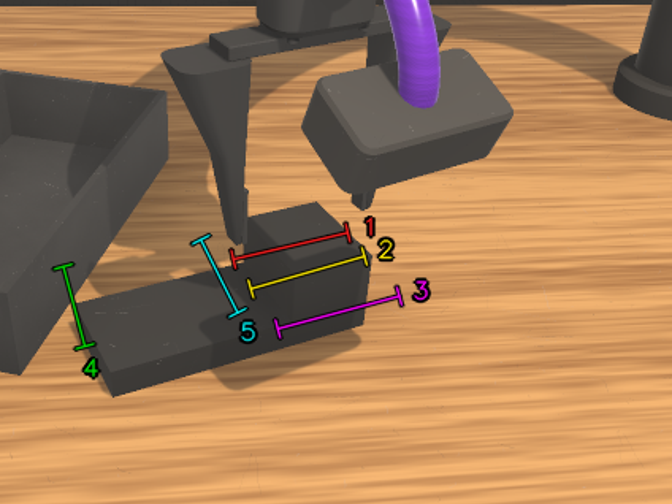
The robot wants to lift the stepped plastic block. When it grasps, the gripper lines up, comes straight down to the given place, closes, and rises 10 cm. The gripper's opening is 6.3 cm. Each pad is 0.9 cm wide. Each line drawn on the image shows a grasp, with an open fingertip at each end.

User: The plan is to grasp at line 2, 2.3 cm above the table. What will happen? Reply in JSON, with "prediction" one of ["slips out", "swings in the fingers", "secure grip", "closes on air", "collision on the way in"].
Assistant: {"prediction": "secure grip"}
